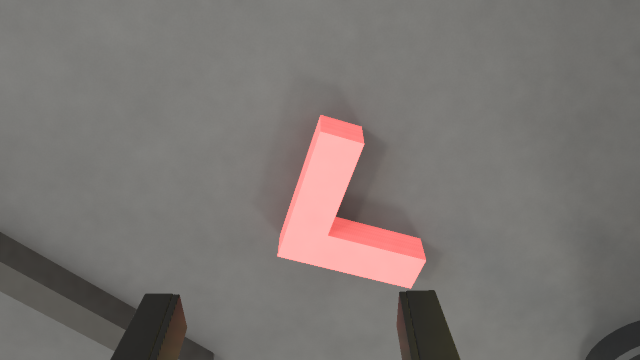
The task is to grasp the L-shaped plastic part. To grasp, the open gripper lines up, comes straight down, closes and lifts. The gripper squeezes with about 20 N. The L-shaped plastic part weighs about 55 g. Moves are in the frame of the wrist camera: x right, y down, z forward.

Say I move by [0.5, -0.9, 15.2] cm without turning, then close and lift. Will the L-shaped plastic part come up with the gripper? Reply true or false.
true

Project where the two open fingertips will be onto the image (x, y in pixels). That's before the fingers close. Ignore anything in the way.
[268, 222] and [364, 220]

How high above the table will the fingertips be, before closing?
1.0 cm

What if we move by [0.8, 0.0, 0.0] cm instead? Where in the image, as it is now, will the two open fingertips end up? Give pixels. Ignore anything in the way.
[216, 310] and [430, 308]

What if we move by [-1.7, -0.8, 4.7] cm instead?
[172, 252] and [326, 250]
